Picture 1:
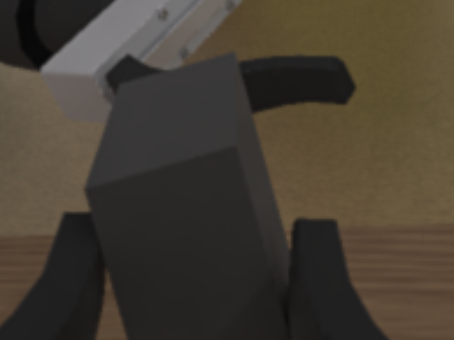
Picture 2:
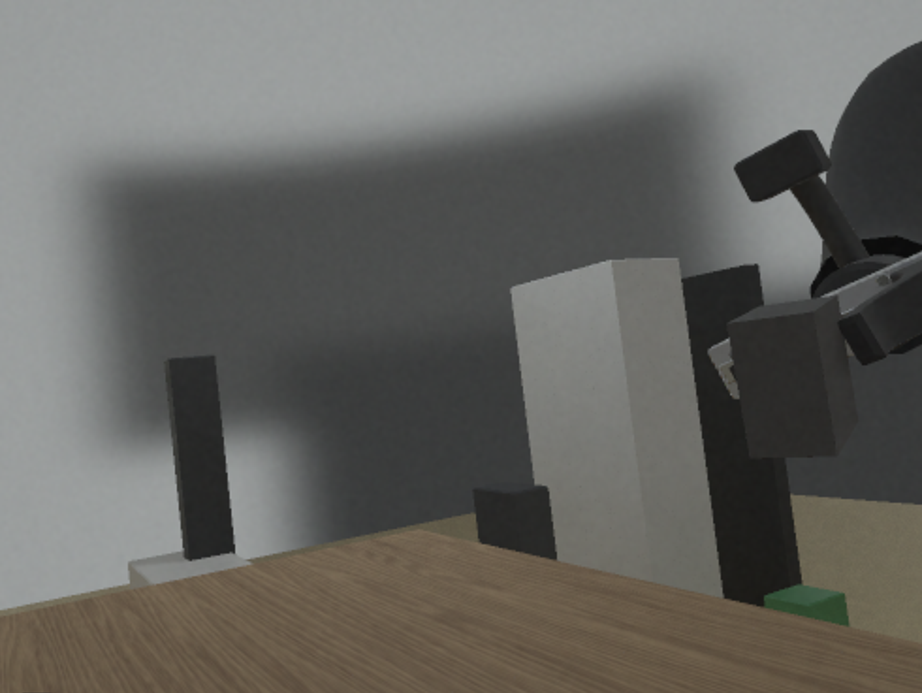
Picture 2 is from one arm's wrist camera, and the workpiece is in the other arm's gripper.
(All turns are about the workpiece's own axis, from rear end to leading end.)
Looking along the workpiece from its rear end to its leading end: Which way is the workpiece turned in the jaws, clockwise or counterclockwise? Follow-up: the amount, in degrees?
19 degrees counterclockwise
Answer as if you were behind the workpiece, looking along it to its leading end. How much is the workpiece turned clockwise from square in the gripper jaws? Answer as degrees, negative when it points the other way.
-19
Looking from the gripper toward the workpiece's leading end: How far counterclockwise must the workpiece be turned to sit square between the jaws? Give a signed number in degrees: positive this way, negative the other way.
-19
